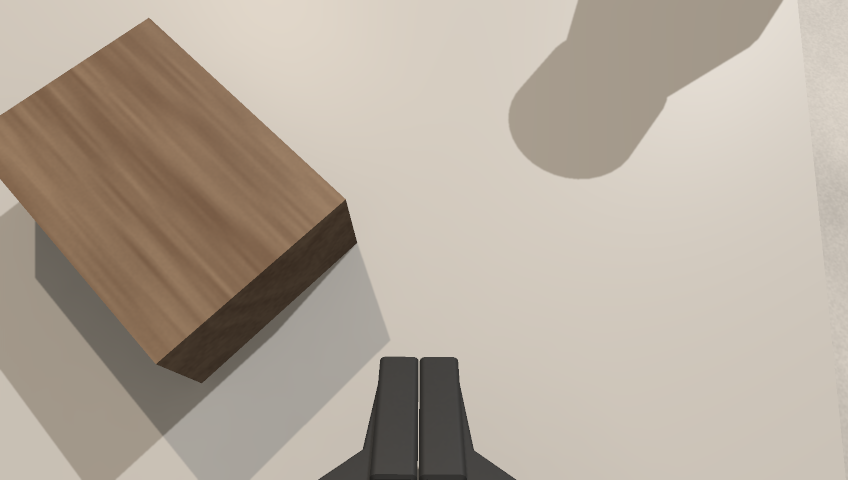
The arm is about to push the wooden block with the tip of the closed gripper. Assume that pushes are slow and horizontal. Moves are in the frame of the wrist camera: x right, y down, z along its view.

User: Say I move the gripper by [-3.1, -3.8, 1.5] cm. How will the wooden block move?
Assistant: It slides, and turns counterclockwise by about 15° (seen from above).

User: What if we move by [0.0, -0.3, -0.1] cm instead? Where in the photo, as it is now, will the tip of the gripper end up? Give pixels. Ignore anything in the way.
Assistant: [418, 384]

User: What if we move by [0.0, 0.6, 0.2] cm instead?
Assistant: [418, 426]

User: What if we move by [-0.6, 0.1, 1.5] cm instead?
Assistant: [392, 385]
